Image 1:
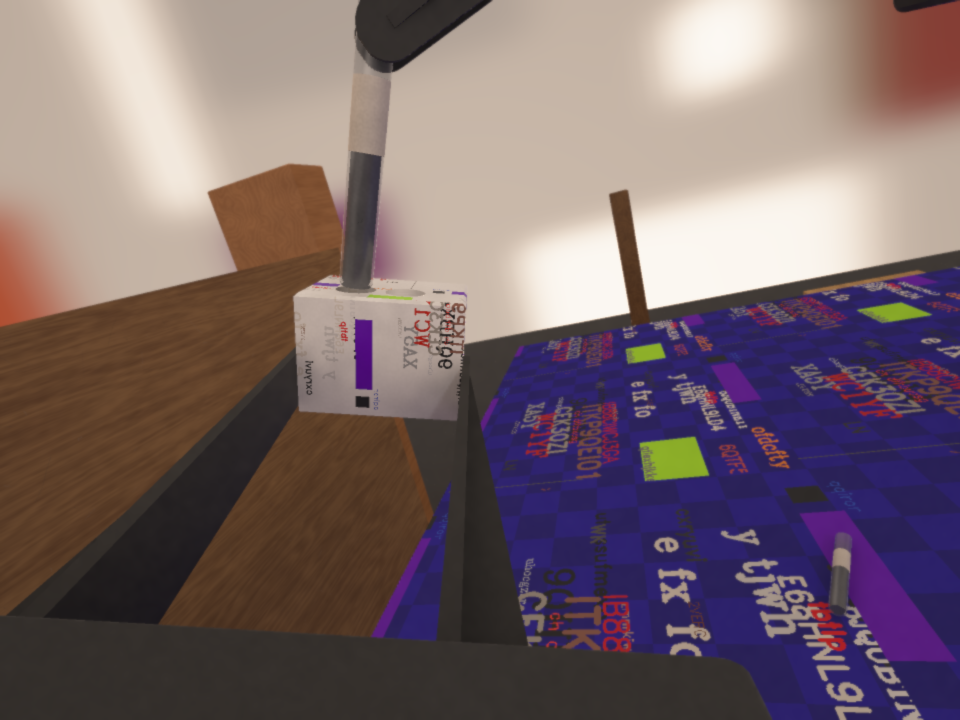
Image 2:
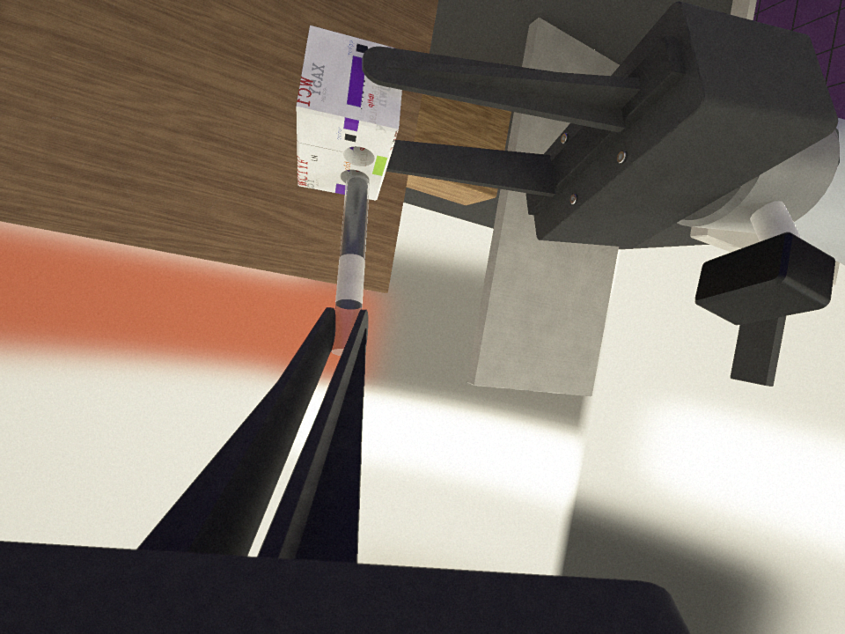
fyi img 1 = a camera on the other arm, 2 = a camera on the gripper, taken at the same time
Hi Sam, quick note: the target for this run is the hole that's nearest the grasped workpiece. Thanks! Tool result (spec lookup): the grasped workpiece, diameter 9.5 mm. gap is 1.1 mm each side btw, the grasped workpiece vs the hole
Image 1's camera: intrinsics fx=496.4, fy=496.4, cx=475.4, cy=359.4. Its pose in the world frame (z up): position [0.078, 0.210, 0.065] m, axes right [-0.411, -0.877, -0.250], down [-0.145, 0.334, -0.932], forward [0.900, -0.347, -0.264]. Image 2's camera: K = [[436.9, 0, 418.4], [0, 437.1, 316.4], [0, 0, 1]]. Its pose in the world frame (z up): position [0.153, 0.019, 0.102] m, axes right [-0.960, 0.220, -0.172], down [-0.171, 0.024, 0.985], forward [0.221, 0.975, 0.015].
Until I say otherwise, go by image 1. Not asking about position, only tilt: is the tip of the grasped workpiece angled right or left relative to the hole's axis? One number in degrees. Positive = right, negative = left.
-5
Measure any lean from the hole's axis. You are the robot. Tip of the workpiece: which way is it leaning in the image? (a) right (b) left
b
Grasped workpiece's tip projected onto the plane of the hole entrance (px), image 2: (358, 178)
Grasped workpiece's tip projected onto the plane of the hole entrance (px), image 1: (355, 290)
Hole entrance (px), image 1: (356, 289)
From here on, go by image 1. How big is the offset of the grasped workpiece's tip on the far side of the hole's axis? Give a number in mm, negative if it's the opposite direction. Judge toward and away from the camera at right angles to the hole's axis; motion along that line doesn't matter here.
-1.4
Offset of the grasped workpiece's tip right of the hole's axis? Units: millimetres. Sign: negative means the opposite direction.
0.0
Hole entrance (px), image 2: (354, 178)
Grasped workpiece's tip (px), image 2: (358, 181)
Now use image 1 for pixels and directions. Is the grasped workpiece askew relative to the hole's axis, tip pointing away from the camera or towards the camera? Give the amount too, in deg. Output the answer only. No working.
Away, 3°
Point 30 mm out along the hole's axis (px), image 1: (355, 180)
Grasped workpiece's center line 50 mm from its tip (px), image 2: (349, 295)
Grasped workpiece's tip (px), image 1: (355, 285)
